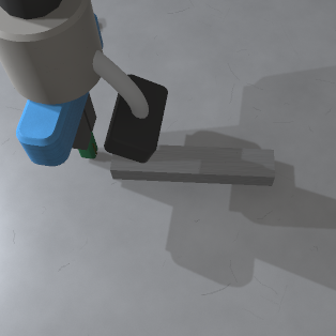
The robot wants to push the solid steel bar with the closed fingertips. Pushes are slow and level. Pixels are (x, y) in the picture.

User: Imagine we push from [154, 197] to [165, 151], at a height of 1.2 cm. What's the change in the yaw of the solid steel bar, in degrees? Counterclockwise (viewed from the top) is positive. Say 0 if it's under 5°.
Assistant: -23

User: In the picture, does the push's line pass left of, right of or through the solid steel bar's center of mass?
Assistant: Left of it

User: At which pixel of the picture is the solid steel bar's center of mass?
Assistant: [192, 164]

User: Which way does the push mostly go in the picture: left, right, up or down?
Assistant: up
